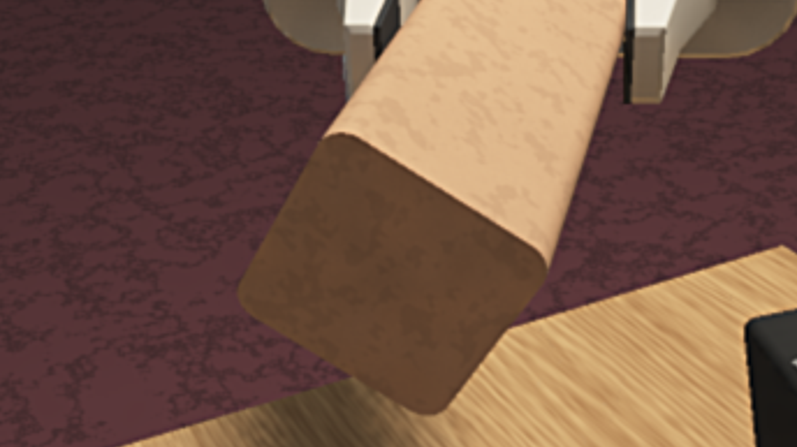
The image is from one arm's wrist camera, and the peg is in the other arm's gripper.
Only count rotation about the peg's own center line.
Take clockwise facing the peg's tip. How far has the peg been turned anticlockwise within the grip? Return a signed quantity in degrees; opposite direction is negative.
-32

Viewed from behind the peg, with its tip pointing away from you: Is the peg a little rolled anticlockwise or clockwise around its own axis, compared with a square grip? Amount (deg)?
anticlockwise, 32°

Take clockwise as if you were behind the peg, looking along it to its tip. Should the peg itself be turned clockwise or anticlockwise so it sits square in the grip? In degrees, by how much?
clockwise, 32°
